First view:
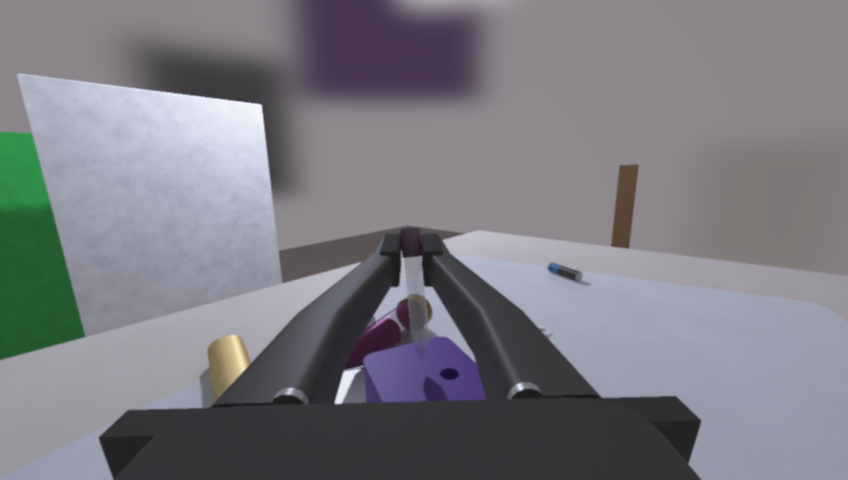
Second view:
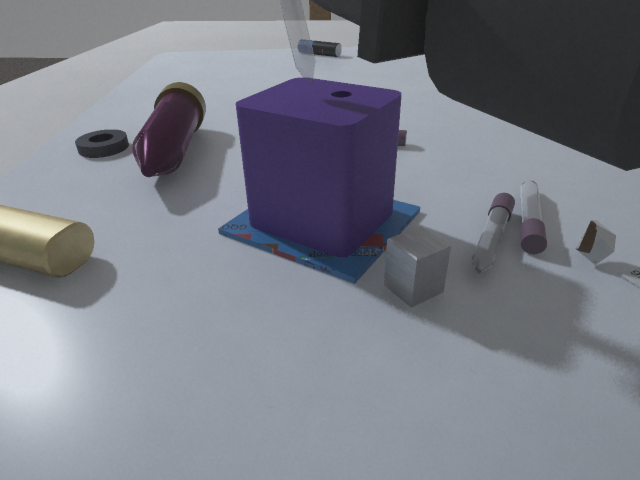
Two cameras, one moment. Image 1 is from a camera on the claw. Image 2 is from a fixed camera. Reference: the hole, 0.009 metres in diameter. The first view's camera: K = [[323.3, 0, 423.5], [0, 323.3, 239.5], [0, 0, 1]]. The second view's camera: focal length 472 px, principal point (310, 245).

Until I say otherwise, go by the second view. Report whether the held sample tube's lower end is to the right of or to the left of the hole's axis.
Left
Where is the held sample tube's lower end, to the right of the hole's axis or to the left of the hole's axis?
Left
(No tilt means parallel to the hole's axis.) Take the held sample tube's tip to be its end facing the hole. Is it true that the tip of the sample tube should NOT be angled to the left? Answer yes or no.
no
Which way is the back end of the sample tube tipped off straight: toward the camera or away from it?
The back end is tipped away from the camera.
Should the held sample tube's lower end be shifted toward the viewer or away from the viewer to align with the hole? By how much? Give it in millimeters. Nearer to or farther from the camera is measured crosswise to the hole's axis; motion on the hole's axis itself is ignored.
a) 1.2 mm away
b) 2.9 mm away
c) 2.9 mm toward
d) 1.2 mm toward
b
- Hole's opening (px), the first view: (449, 373)
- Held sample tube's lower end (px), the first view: (422, 357)
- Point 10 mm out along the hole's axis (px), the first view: (449, 354)
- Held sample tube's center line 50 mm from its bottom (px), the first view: (412, 252)
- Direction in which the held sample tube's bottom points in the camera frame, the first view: [0.10, 0.99, -0.08]
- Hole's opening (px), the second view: (341, 94)
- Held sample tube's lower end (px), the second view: (310, 83)
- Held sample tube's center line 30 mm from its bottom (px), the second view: (290, 3)
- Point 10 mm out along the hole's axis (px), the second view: (341, 69)
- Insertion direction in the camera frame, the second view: [0.03, 0.83, 0.56]
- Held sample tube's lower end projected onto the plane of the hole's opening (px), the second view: (310, 96)
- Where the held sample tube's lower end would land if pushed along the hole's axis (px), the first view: (422, 368)
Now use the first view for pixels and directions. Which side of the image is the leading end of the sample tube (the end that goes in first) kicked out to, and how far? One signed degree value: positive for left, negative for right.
-5°
